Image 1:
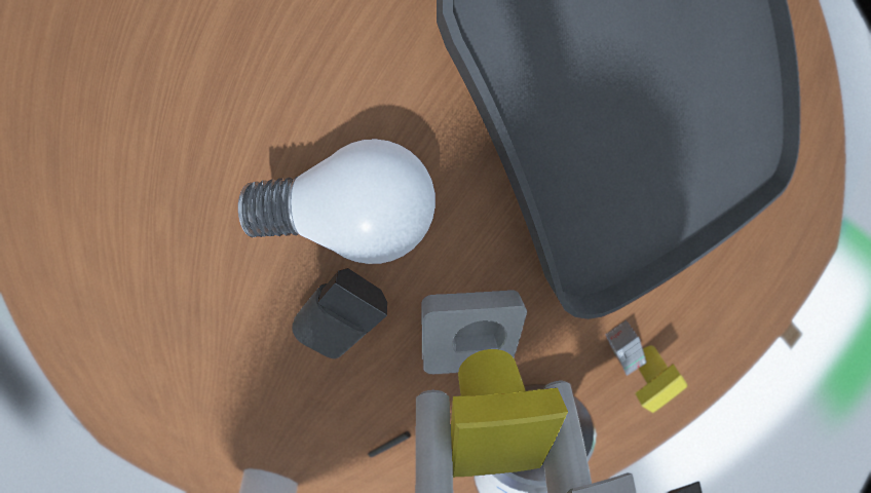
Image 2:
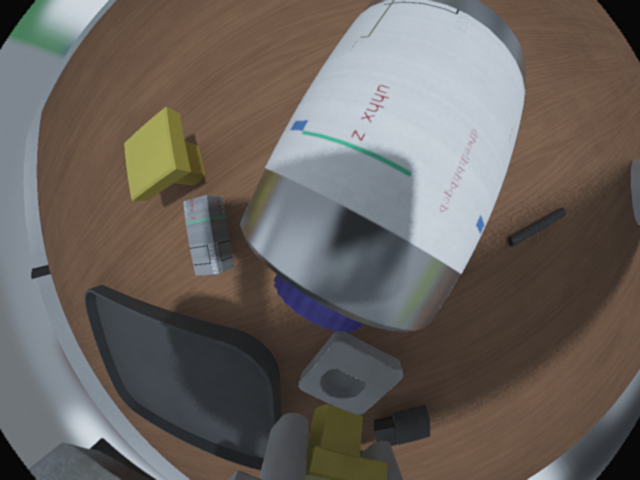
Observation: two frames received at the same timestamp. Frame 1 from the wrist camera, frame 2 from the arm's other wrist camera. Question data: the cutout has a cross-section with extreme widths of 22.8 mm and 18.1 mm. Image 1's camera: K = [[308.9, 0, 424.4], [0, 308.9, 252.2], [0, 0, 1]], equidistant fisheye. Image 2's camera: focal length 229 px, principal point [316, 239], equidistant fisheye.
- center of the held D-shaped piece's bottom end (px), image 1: [487, 371]
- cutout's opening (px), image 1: [479, 340]
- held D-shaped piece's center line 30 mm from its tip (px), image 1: [502, 437]
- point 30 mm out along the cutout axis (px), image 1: [495, 401]
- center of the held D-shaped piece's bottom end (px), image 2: [338, 415]
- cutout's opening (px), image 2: [342, 384]
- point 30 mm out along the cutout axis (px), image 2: [338, 430]
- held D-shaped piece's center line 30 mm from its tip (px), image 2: [328, 474]
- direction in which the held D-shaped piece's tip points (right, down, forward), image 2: [0.18, -0.30, 0.94]
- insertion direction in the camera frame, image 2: [0.14, -0.12, 0.98]
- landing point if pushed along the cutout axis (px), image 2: [340, 389]
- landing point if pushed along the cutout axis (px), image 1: [478, 335]
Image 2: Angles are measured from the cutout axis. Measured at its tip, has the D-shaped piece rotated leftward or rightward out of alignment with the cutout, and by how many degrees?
Rightward, 2°
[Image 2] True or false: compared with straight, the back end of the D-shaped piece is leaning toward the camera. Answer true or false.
false
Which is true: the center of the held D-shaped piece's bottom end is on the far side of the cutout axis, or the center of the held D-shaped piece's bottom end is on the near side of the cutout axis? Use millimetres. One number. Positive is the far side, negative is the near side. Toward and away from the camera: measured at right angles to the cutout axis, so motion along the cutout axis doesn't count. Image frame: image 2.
3.6
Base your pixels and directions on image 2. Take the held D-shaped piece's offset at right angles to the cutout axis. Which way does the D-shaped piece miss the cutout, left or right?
left
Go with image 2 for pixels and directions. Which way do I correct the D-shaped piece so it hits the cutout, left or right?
right
